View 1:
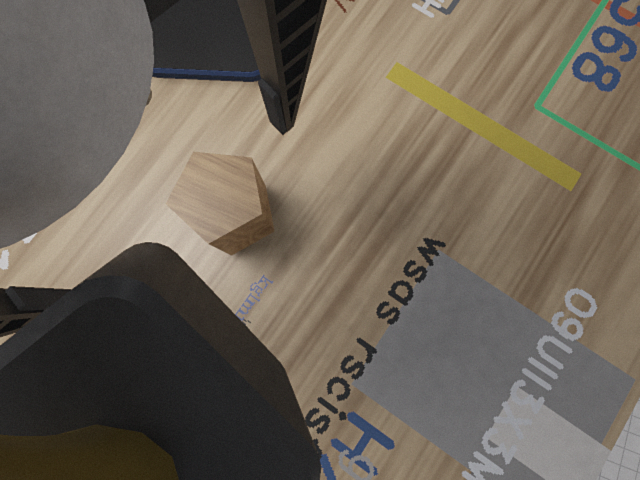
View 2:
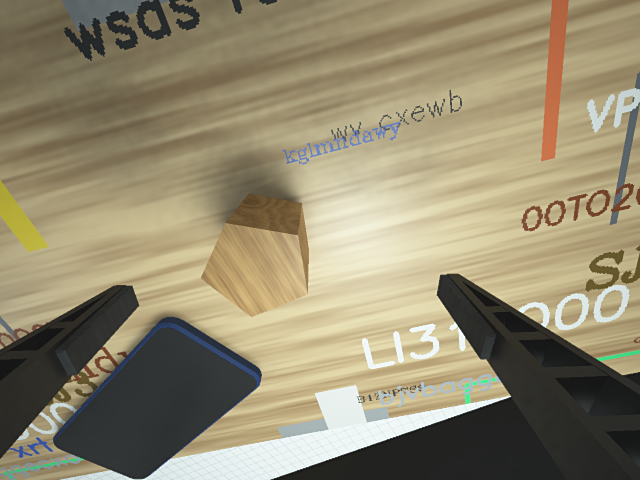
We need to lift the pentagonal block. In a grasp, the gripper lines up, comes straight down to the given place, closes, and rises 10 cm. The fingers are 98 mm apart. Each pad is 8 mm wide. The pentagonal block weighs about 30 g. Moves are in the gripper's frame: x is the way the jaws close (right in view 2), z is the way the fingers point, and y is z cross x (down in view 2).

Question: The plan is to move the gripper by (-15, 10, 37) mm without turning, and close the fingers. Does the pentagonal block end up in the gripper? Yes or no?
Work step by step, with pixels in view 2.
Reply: Open fingertips: (157, 267) and (370, 259)
Their height above the table: 22 mm
Way in: clear.
The fingers overlap it by 19 mm from their tips.
Width at the pads: 36 mm
Once gripped, the pads press on it about 20° from head-on.
Weight: about 30 g
Center of mass: (265, 248), 7 mm horizontally from the middle of where it's gripped
The pads can hold that.
Answer: Yes

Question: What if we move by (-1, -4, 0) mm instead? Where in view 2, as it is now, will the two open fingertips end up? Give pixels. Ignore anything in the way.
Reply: (130, 284) and (436, 274)

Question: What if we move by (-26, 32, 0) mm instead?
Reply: (90, 370) and (355, 360)

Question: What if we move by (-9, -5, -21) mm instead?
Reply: (45, 329) and (438, 315)
